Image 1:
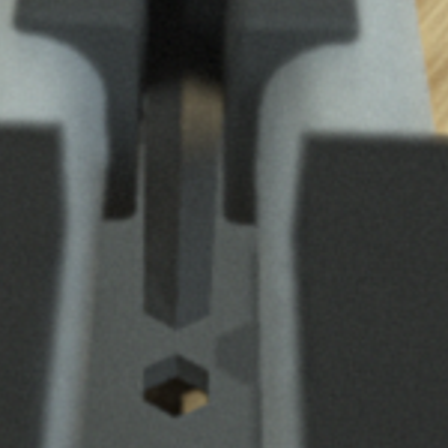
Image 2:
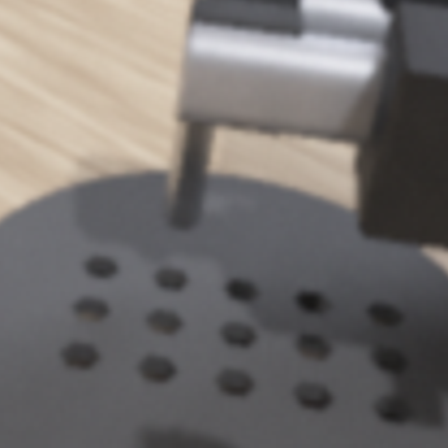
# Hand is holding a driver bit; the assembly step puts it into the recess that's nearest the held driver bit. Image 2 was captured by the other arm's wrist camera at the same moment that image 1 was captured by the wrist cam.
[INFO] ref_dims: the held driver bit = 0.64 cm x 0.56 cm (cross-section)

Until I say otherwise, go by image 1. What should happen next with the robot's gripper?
It's lined up and straight, so slide it straight in.
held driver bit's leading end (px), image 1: (177, 301)
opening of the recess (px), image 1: (175, 385)
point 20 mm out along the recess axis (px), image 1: (180, 243)
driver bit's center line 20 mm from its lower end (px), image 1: (182, 137)
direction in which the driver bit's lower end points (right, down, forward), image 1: [0.00, 0.73, 0.68]
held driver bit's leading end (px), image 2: (180, 221)
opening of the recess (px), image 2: (170, 278)
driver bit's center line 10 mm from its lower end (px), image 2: (188, 172)
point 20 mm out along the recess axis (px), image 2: (186, 184)
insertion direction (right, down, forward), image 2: [-0.07, 0.81, 0.58]
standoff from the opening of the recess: 12 mm
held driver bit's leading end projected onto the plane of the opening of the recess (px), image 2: (171, 279)
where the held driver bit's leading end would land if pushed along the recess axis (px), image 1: (174, 386)

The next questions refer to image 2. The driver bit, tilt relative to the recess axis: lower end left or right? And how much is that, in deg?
0 degrees
